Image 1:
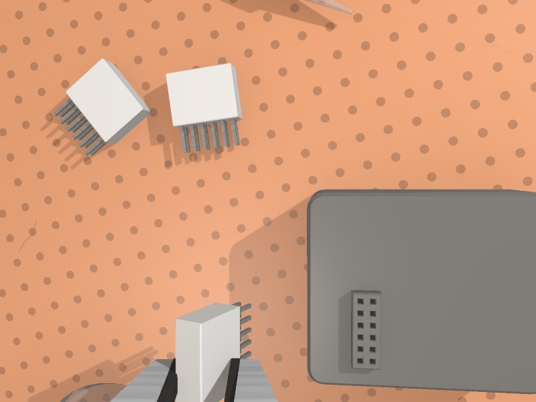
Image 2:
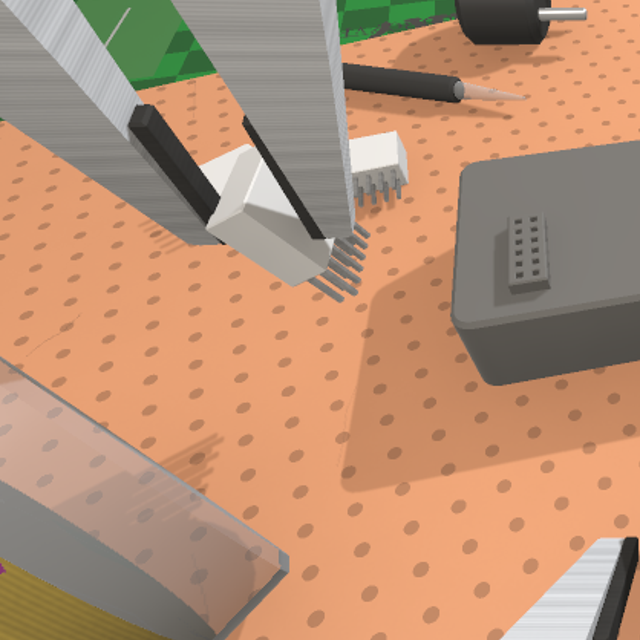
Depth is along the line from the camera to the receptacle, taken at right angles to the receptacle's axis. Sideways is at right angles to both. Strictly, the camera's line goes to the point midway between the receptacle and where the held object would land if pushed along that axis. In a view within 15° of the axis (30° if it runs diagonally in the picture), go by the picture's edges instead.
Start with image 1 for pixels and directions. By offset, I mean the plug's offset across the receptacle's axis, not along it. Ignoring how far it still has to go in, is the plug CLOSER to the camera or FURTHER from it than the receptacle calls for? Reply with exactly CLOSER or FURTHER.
FURTHER
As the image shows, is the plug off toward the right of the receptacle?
No
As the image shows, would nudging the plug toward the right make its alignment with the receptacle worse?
No
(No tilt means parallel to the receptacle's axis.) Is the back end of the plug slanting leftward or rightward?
It slants leftward.
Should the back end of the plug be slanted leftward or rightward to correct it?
It should be slanted rightward.
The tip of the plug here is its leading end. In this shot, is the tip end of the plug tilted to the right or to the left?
It's tilted to the right.
